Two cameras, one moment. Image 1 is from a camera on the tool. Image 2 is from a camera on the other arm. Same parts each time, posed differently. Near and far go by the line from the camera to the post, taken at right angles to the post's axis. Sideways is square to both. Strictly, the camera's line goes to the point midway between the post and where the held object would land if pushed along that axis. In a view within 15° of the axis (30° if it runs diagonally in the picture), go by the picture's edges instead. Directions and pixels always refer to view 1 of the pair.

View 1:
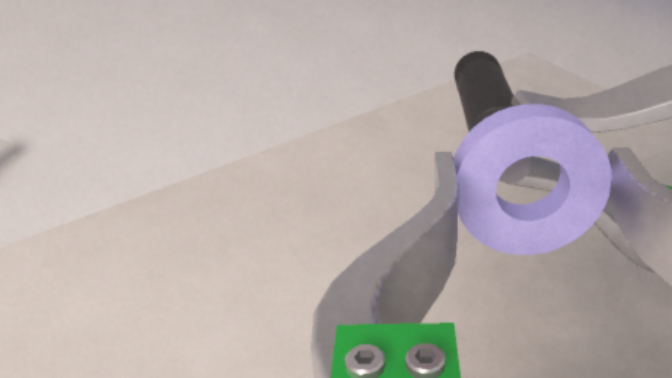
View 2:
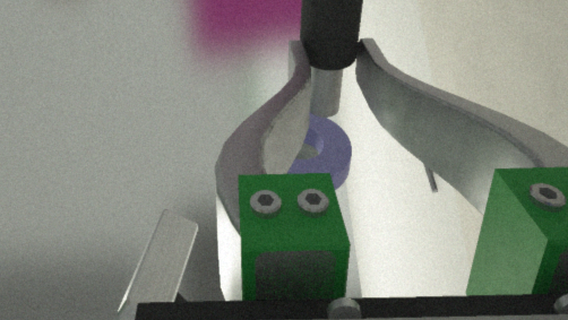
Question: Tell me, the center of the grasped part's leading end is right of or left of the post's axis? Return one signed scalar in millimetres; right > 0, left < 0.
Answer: 2.9
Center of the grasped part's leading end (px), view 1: [525, 173]
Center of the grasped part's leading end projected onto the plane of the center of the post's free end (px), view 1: [512, 142]

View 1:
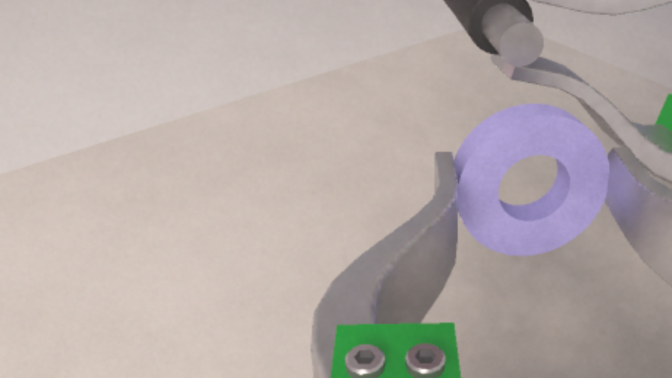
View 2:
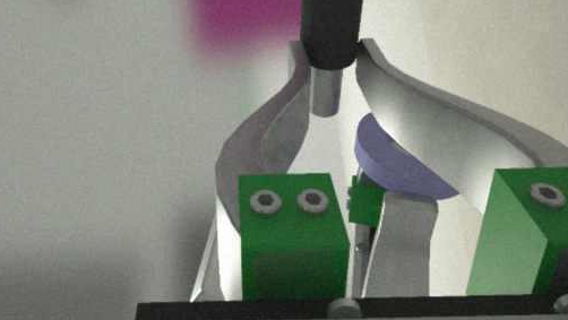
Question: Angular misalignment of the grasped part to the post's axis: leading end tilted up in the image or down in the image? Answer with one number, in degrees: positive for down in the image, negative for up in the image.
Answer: 1.0
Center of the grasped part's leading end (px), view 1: [523, 174]
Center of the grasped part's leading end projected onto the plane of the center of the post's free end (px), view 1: [515, 159]
